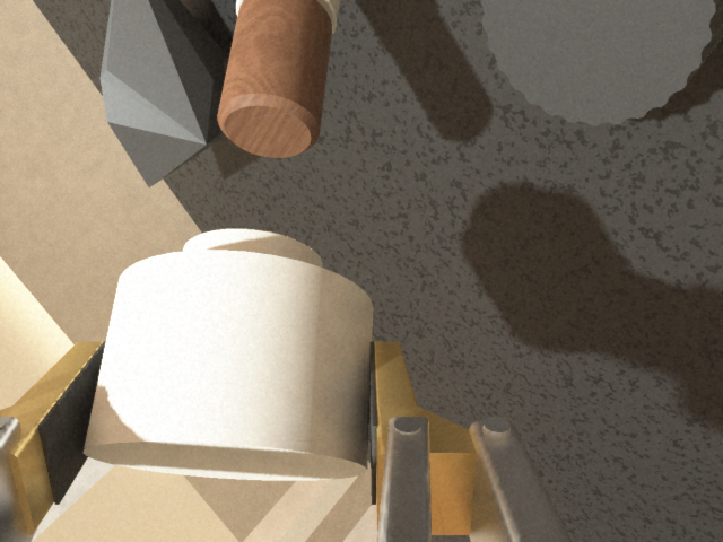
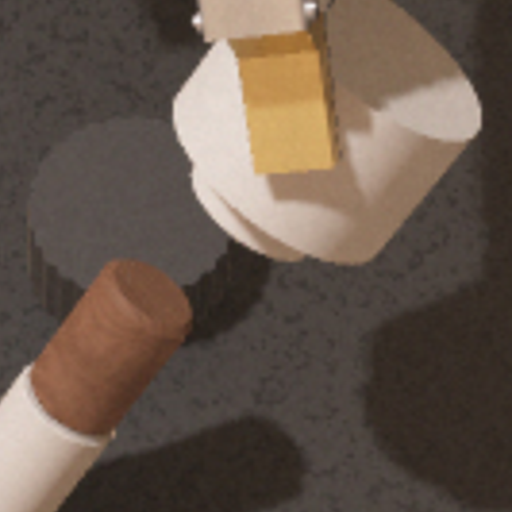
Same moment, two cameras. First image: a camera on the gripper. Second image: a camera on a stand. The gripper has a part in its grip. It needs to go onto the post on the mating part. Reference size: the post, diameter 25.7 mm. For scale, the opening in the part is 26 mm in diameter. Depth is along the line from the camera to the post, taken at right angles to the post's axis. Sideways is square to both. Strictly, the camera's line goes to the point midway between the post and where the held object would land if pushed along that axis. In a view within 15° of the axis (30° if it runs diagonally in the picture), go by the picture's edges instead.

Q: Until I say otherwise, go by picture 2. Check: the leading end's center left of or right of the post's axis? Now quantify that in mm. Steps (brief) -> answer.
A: Leading end at (250, 210), post at (152, 292)
Gap along the axis ≈ 32.0 mm
Pushed straight on, it lands at (174, 309)
Its miss has a component of 27.5 px right
Scale that way ≈ 4.19 px/mm
Offset = 27.5 / 4.19 = 6.6 mm
So: 6.6 mm right
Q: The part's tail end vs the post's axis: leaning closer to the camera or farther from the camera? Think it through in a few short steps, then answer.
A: If it were straight, the part would be seen about 64° from end-on
It's seen about 66° from end-on
Its tail end leans 66 - 64 = 2° farther from the camera, so its leading end points closer to the camera
So: Farther
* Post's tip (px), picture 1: (267, 133)
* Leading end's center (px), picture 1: (253, 259)
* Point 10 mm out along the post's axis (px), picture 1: (262, 167)
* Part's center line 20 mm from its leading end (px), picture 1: (244, 339)
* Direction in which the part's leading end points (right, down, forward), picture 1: [0.04, -0.91, 0.40]
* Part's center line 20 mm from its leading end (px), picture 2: (301, 144)
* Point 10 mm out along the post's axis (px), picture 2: (175, 262)
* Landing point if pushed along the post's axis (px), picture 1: (271, 148)
